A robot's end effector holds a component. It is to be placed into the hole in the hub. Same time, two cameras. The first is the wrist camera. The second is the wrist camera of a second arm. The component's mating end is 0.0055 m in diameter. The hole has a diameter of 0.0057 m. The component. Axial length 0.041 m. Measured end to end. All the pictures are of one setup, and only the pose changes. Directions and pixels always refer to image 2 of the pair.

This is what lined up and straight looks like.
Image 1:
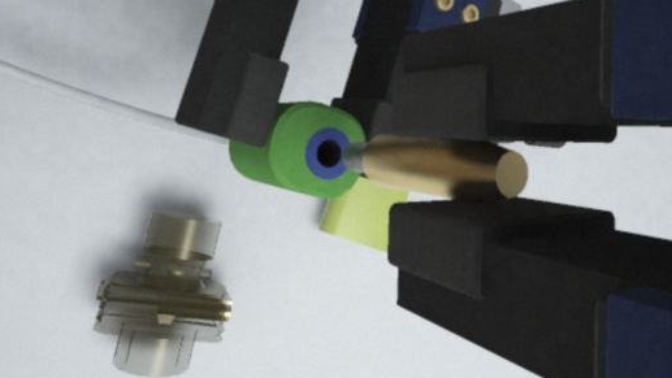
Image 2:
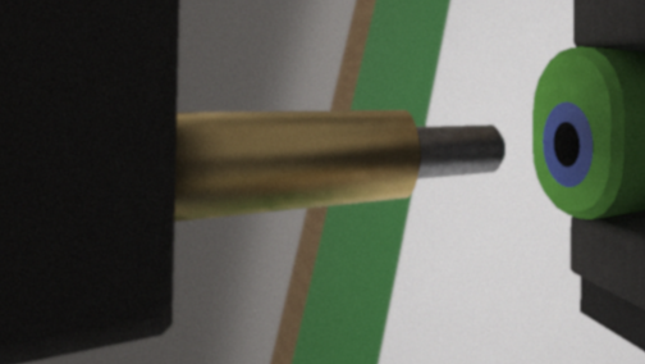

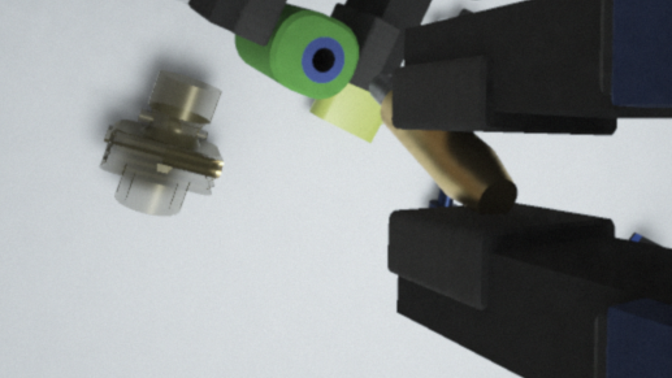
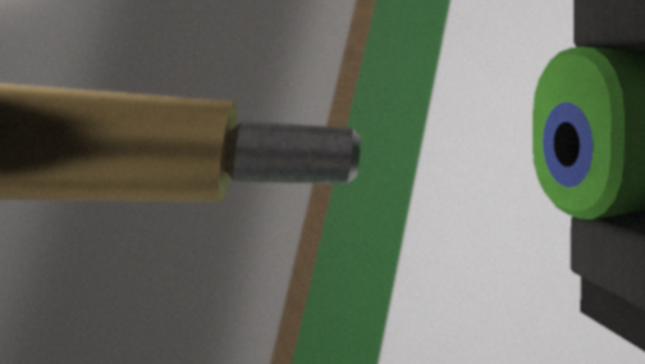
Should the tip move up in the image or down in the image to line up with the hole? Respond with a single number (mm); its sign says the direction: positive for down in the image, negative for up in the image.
0.0

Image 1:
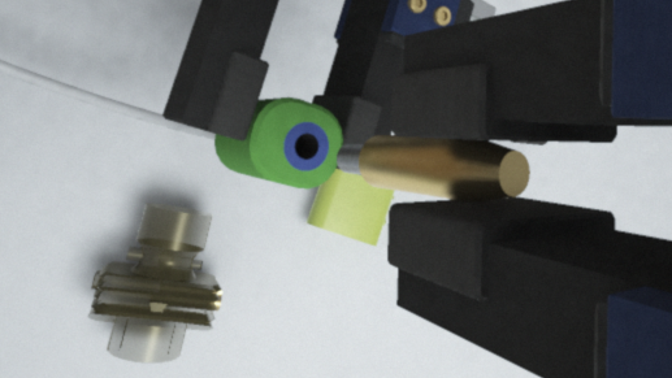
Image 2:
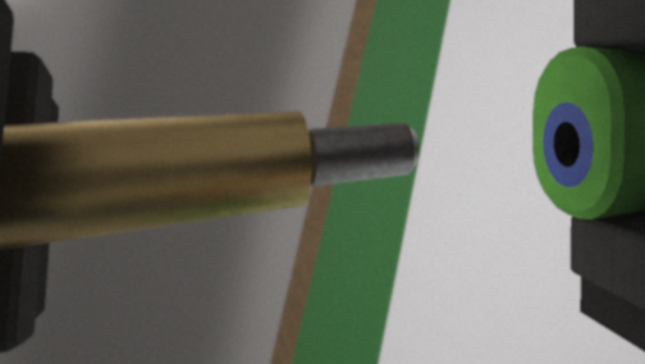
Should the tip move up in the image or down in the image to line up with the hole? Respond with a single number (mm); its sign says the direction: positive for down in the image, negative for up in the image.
0.6

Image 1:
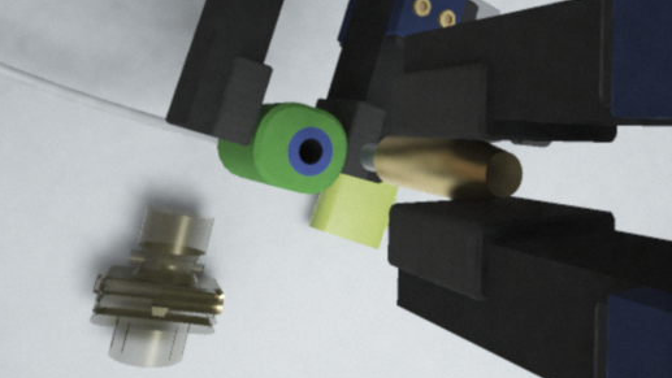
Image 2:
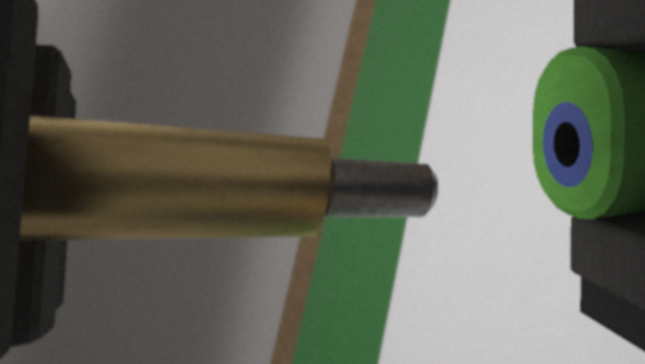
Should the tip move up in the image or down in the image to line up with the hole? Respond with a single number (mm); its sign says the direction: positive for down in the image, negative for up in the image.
-4.0

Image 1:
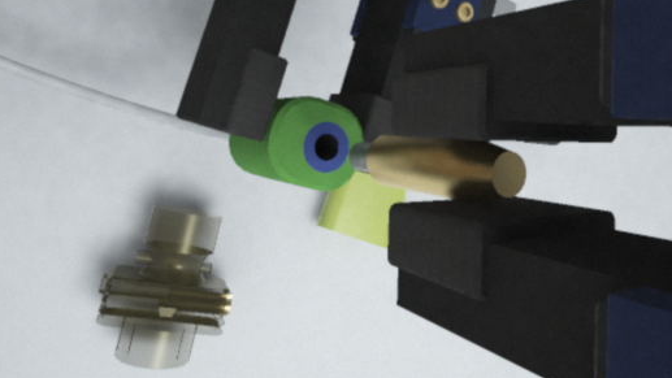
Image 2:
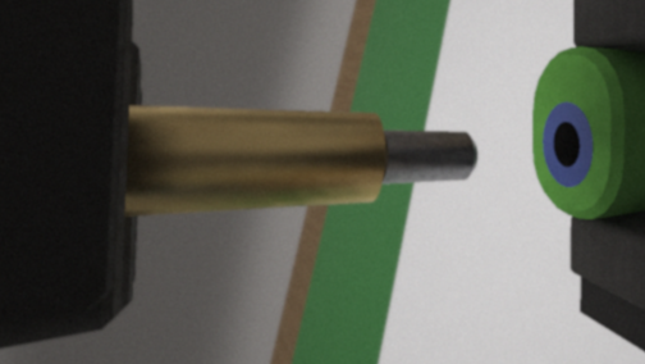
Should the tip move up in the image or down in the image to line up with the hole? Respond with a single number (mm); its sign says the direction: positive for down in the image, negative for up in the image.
-0.7
